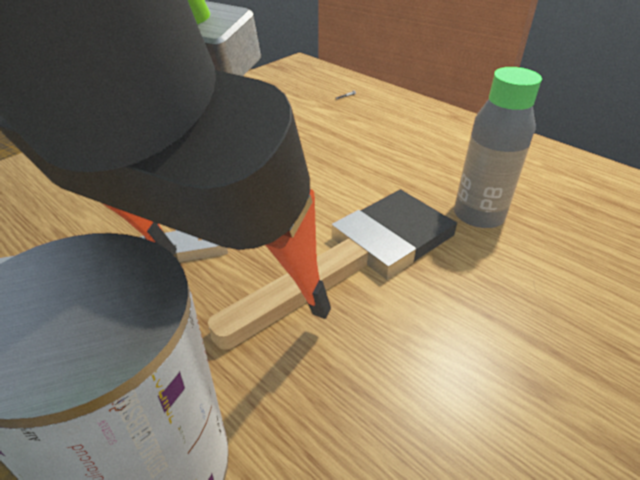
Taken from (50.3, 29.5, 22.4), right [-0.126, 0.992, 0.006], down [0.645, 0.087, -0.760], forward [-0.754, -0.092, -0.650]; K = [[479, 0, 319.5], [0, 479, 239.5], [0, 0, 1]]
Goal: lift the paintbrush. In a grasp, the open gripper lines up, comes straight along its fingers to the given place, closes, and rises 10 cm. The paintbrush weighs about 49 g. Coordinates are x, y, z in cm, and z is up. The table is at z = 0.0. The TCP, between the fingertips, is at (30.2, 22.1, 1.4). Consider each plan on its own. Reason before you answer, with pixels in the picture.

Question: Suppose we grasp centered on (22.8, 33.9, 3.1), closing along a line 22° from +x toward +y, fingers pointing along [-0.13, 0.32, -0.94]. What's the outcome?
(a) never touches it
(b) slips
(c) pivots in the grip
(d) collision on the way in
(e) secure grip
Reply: Open fingertips: (403, 163) and (468, 249)
Their height above the table: 3.1 cm
Way in: clear.
Between the pads: nothing. They close 1.9 cm short of it.
Answer: a

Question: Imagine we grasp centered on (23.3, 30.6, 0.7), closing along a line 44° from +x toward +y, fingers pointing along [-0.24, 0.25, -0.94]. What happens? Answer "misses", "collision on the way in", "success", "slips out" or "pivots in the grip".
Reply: Open fingertips: (337, 195) and (434, 268)
Their height above the table: 0.7 cm
Way in: clear.
The fingers overlap it by 0.7 cm from their tips.
Width at the pads: 5.5 cm
Once gripped, the pads press on it about 5° from head-on.
Weight: about 49 g
Center of mass: (359, 250)
The pads can hold that.
Answer: success

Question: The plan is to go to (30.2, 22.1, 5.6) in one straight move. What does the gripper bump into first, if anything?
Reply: Path of the gripper's tip: (240, 279) to (232, 225)
Height above the table: 1.4 cm to 5.6 cm
Nothing is in the way.
Answer: Nothing

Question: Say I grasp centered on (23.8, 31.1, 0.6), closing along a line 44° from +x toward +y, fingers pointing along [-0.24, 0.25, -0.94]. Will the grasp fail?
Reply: Open fingertips: (342, 200) and (441, 275)
Their height above the table: 0.6 cm
Way in: clear.
The fingers overlap it by 0.9 cm from their tips.
Width at the pads: 5.5 cm
Once gripped, the pads press on it head-on.
Weight: about 49 g
Center of mass: (359, 250)
The pads can hold that.
Answer: No.

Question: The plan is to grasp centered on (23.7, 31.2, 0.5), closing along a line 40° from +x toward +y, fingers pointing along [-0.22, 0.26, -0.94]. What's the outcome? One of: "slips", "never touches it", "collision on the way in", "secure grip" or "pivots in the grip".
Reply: Open fingertips: (348, 199) and (439, 278)
Their height above the table: 0.5 cm
Way in: clear.
The fingers overlap it by 0.9 cm from their tips.
Width at the pads: 5.6 cm
Once gripped, the pads press on it about 5° from head-on.
Weight: about 49 g
Center of mass: (359, 250)
The pads can hold that.
Answer: secure grip

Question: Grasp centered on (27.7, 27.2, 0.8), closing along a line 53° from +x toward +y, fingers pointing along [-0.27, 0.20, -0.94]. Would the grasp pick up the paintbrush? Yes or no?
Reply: Open fingertips: (274, 231) and (389, 307)
Their height above the table: 0.8 cm
Way in: clear.
The fingers overlap it by 0.6 cm from their tips.
Width at the pads: 1.8 cm
Once gripped, the pads press on it about 5° from head-on.
Weight: about 49 g
Center of mass: (359, 250)
The pads can hold that.
Answer: Yes
